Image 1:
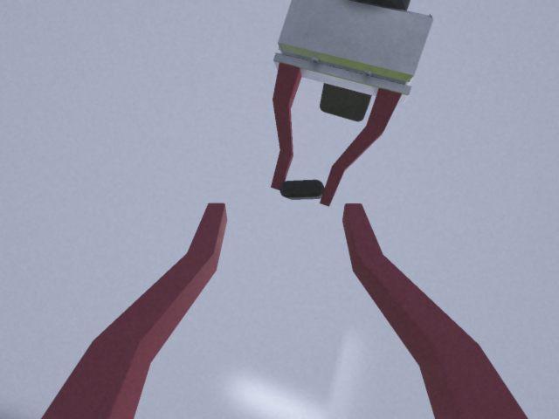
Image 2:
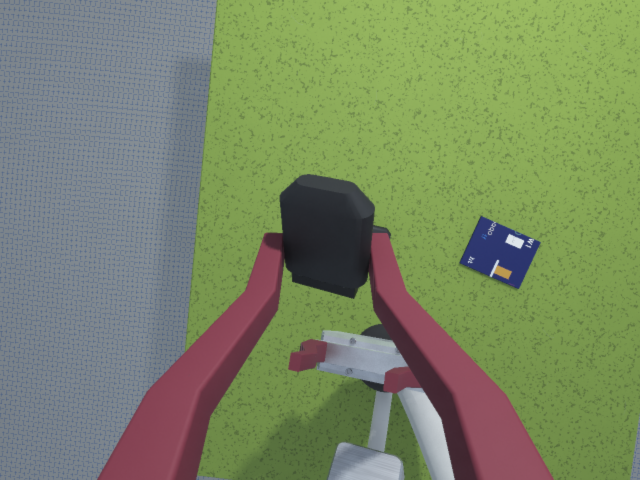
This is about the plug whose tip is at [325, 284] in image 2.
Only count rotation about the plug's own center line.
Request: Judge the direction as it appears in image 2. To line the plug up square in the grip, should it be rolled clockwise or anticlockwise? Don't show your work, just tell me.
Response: anticlockwise
